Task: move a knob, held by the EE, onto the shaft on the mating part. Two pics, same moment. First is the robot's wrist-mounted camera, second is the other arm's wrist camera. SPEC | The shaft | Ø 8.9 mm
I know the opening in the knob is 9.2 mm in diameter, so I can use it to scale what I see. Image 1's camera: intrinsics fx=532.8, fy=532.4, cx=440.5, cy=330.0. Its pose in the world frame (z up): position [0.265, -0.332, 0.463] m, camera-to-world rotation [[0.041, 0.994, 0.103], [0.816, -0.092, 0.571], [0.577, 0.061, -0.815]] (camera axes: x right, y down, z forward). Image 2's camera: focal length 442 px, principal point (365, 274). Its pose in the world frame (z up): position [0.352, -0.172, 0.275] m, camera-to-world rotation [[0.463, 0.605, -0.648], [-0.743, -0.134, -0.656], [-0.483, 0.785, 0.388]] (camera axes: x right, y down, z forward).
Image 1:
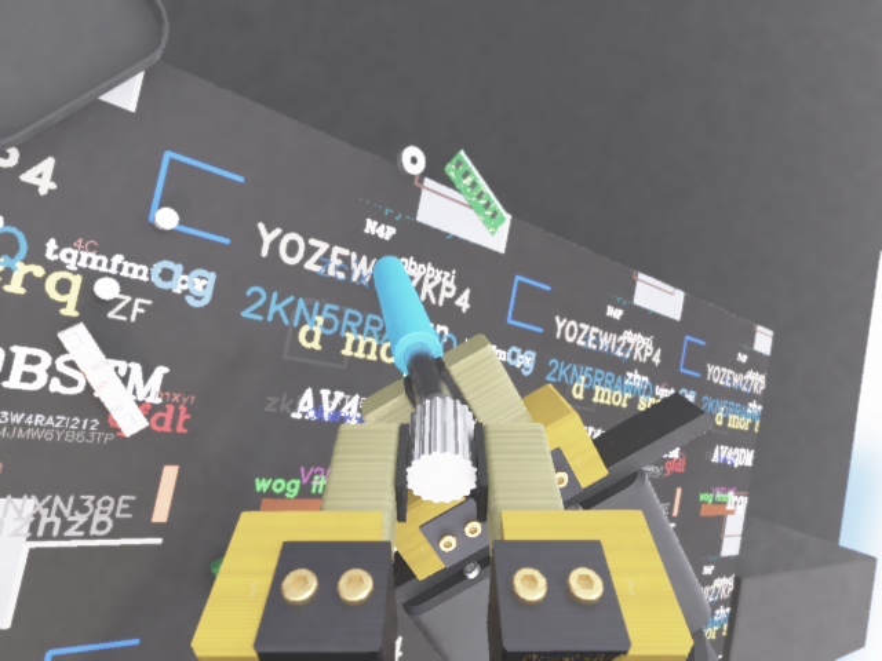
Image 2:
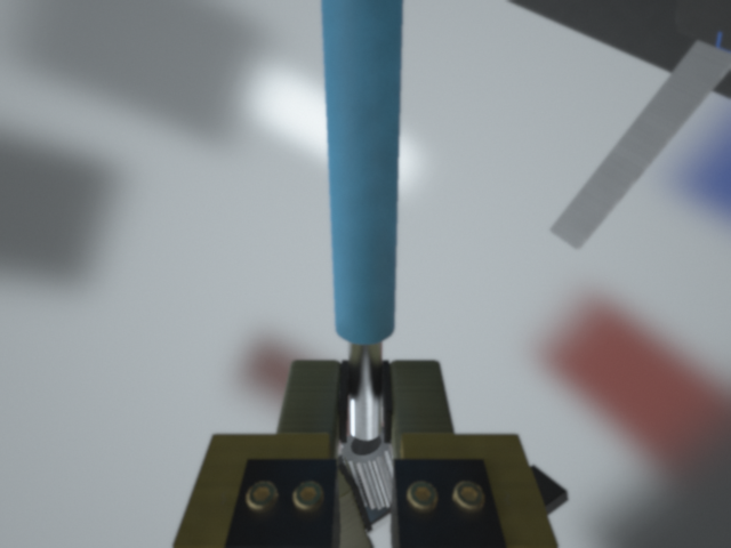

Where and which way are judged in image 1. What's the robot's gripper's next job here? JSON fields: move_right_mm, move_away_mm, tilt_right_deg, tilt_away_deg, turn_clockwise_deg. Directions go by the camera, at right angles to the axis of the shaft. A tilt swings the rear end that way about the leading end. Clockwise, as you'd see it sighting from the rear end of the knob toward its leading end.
{"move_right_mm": 0.0, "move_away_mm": 0.0, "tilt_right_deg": 13, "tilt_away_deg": -7, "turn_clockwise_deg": 0}
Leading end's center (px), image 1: (441, 421)
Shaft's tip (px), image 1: (437, 409)
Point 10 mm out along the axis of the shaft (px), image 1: (444, 430)
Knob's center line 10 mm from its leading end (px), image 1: (441, 452)
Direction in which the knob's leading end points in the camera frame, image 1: [0.00, -0.53, 0.85]
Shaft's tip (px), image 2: (365, 427)
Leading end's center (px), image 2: (366, 443)
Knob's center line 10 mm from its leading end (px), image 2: (374, 469)
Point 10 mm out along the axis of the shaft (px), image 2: (366, 453)
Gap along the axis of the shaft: 6.0 mm
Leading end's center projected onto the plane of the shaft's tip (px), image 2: (365, 427)
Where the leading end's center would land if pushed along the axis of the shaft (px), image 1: (437, 409)

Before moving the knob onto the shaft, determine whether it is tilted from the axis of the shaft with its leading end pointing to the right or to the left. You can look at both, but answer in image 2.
Left
